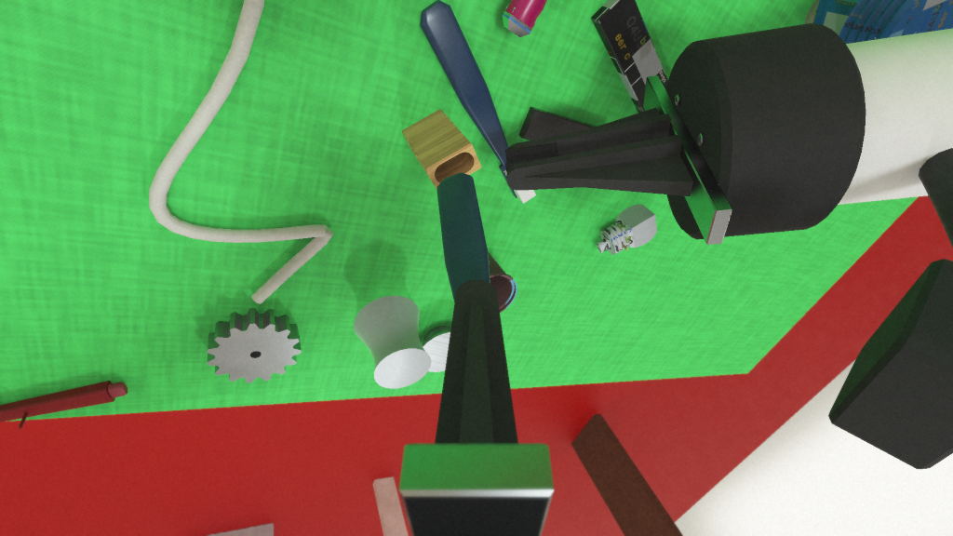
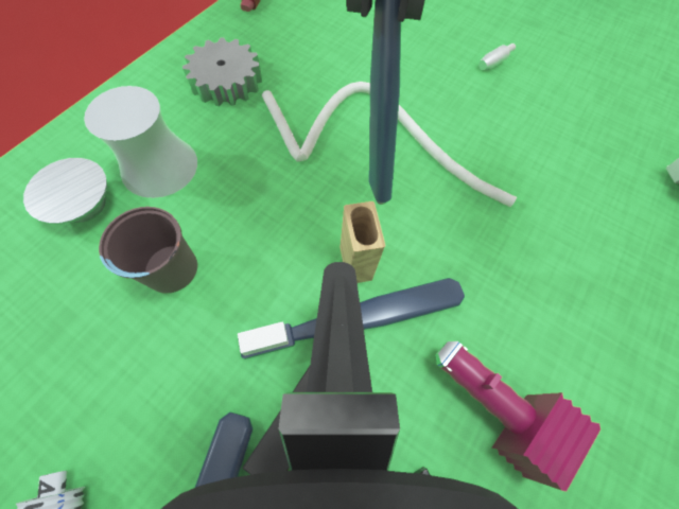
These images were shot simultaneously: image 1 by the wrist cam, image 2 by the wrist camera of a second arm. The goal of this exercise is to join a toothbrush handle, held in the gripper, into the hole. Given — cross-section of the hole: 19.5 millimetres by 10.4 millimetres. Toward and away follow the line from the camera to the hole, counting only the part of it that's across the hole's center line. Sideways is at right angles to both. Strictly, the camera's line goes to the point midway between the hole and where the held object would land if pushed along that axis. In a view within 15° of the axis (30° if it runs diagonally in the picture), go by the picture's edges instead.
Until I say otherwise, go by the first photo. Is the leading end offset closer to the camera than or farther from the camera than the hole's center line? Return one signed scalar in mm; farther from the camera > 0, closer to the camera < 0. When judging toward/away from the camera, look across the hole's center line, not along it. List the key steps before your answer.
The first photo: leading end at (454, 179), hole at (454, 168)
The second photo: leading end at (379, 196), hole at (364, 225)
Let g be the gap along the axis, d the offset away from the first photo's camera, and s the offset to the right in the first photo
s ≈ -2.9 mm
In the first photo it looks 3.4 mm out along the axis: 0.54 g + 0.84 d + 0.01 s = 3.4
In the second photo it looks 12.5 mm out along the axis: 0.48 g - 0.46 d - 0.75 s = 12.5
Solving: g = 15.7 mm, d = -6.0 mm
=> -6.0
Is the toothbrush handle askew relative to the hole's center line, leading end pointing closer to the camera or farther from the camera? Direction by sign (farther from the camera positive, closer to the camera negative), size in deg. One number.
0
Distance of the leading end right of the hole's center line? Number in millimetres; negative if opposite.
-2.9
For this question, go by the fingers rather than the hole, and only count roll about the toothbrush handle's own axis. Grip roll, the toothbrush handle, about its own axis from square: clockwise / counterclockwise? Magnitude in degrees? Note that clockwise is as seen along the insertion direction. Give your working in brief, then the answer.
Across its leading end, its midline runs from (443, 182) to (464, 175)
Square in the fingers, that would run from (442, 179) to (465, 178)
So it's rolled about 21° counterclockwise
=> 21° counterclockwise
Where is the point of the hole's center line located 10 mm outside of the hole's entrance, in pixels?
(462, 178)
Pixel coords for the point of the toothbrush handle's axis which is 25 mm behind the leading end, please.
(460, 219)
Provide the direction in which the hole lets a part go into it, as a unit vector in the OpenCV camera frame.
[-0.37, -0.60, 0.71]
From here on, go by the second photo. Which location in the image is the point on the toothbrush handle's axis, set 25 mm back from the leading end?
(382, 142)
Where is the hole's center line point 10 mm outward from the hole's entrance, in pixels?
(366, 213)
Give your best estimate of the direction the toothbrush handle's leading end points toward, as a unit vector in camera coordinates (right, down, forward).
[0.06, 0.63, 0.78]
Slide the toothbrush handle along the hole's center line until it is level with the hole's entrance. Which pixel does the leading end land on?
(374, 216)
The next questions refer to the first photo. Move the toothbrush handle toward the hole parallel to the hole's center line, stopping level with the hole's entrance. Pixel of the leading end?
(442, 162)
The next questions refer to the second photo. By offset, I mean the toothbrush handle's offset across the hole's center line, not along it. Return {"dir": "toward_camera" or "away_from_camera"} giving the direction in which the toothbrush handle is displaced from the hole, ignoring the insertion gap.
{"dir": "away_from_camera"}
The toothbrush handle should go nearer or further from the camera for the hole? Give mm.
Nearer, 5.7 mm.
